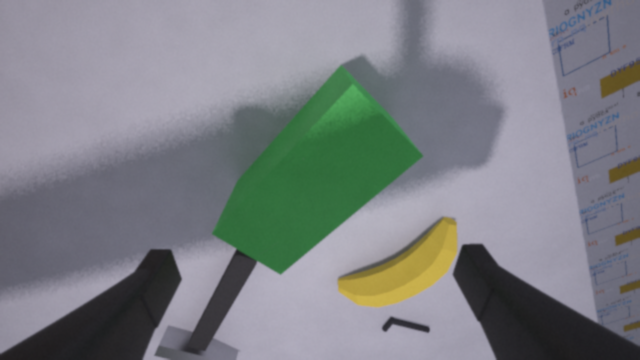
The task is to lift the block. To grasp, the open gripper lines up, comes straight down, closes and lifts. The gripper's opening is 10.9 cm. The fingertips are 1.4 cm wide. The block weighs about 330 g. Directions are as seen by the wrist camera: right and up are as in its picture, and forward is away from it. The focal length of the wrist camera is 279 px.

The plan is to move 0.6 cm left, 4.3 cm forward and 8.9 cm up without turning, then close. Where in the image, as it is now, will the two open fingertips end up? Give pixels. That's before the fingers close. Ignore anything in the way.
(207, 76) and (406, 75)

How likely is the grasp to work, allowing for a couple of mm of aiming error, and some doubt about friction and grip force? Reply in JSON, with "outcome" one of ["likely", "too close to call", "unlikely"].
{"outcome": "unlikely"}

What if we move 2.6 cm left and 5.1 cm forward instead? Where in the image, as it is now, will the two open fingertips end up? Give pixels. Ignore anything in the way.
(176, 237) and (367, 234)

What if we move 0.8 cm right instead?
(198, 264) and (476, 259)
